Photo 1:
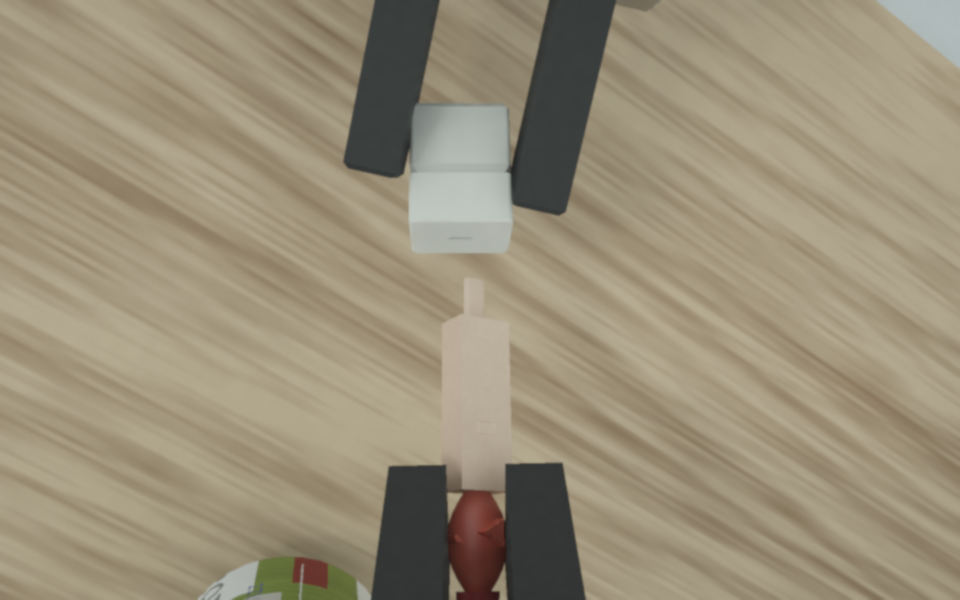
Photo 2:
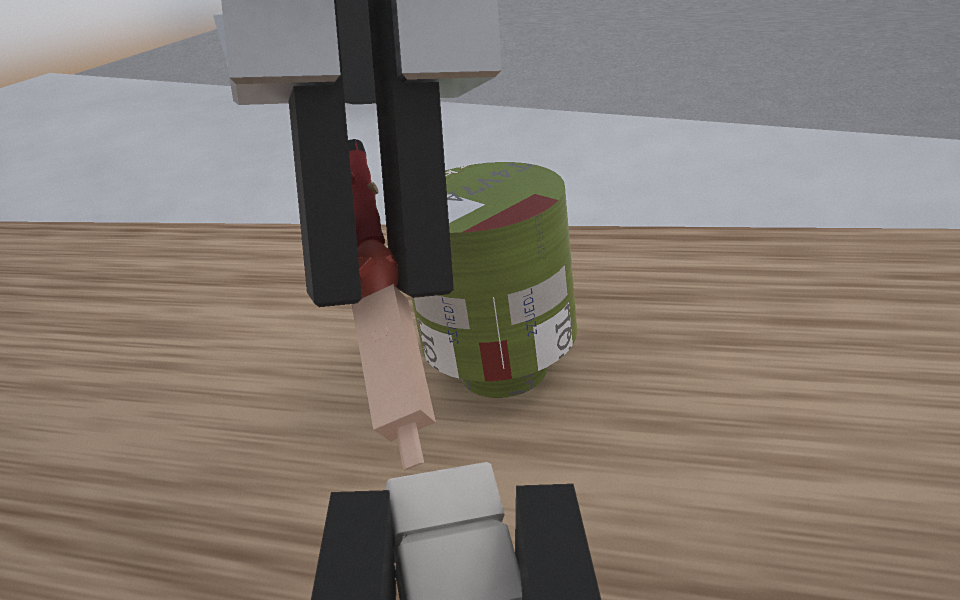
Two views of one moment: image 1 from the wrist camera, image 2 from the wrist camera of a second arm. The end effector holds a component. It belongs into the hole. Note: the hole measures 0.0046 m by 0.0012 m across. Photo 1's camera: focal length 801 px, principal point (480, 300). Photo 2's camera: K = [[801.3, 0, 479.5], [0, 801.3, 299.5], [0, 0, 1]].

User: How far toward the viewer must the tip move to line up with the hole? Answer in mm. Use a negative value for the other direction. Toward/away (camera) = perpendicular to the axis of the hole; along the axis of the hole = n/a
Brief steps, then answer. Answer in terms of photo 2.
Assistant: Photo 2: tip at (413, 466), hole at (436, 486)
Photo 1: tip at (474, 279), hole at (460, 238)
Let g be the gap along the axis, d the offset away from photo 2's camera, and s the offset to the right in photo 2
s ≈ -3.1 mm
In photo 2 it looks 4.4 mm out along the axis: 0.93 g - 0.38 d = 4.4
In photo 1 it looks 7.3 mm out along the axis: 0.91 g + 0.4 d - 0.07 s = 7.3
Solving: g = 6.2 mm, d = 3.6 mm
Answer: 3.6
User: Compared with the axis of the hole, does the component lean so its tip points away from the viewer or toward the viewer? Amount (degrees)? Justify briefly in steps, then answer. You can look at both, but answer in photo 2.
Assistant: Tip at (413, 466)
50 mm back along its center line: (370, 252)
If it were straight, that would be at (368, 250)
The difference has a component of 2.2 px away from the viewer
At about 3.02 px/mm, that's 2.2 / 3.02 = 0.7 mm
Its back end leans asin(0.7 / 50) = 1° that way, so its tip points toward the viewer
Answer: toward, 1°
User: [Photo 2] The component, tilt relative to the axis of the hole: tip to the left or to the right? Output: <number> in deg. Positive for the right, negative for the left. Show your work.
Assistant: Tip at (413, 466)
50 mm back along its center line: (370, 252)
If it were straight, that would be at (368, 250)
The difference has a component of 1.4 px to the right
At about 4.78 px/mm, that's 1.4 / 4.78 = 0.3 mm
Its back end leans asin(0.3 / 50) = 0° that way
Answer: 0
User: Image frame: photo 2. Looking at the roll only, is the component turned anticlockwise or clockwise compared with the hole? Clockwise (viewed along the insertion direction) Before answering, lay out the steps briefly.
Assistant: Across its tip, its midline runs from (403, 470) to (423, 462)
Matched to the hole, that would run from (401, 468) to (424, 464)
So it's rolled about 30° clockwise
Answer: clockwise
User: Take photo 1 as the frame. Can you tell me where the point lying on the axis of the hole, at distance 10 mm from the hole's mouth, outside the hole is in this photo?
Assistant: (461, 291)
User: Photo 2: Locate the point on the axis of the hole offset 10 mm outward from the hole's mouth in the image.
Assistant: (424, 434)
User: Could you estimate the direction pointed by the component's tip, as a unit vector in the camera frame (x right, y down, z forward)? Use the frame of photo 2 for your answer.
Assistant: [0.23, 0.79, -0.57]
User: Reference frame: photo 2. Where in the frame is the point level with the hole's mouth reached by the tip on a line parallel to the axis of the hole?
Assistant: (419, 499)
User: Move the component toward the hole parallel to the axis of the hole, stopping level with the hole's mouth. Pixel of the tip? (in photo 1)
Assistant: (474, 247)
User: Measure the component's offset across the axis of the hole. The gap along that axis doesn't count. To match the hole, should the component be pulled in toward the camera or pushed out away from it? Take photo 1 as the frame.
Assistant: Pulled in
